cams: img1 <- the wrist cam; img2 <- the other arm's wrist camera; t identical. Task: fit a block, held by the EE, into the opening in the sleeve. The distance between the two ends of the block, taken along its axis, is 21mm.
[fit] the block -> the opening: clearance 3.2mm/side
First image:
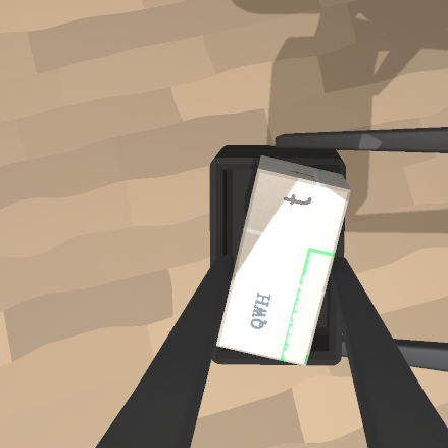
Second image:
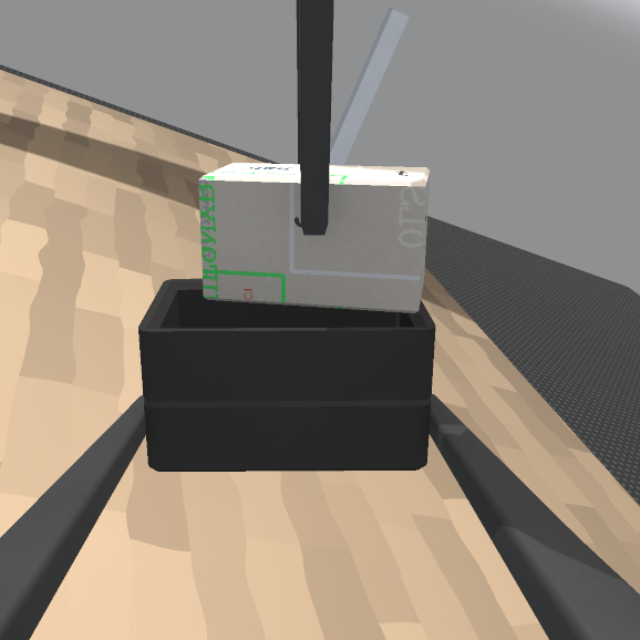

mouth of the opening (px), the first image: (276, 263)
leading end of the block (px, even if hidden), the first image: (282, 242)
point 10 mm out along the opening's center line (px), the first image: (276, 277)
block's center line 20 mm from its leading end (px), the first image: (282, 269)
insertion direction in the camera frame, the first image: [0.01, -0.14, 0.99]
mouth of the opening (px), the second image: (286, 301)
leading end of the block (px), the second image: (317, 291)
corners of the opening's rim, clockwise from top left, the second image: (177, 282), (396, 281), (417, 324), (156, 325)
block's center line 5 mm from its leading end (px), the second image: (317, 263)
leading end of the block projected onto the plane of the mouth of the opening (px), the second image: (317, 303)
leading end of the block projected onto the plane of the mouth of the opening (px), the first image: (282, 240)

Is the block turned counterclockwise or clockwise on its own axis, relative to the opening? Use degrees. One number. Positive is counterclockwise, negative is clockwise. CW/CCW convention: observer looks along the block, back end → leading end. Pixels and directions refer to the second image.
-13

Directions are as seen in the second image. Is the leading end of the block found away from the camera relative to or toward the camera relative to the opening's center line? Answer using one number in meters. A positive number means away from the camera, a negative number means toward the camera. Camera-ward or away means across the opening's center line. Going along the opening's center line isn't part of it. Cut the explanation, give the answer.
-0.001

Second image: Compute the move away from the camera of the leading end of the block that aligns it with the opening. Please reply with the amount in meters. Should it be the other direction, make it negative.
0.001

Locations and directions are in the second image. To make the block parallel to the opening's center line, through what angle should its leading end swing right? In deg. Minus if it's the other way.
0

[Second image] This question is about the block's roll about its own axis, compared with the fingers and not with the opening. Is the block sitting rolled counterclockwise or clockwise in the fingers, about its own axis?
clockwise

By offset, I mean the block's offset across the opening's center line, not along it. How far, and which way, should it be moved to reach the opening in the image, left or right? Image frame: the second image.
5 mm left

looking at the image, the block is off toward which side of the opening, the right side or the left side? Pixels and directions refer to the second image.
the right side

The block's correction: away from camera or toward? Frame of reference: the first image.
Away from the camera.

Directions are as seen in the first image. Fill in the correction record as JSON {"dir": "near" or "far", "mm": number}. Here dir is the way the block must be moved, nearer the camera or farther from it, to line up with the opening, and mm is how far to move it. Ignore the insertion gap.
{"dir": "far", "mm": 5}
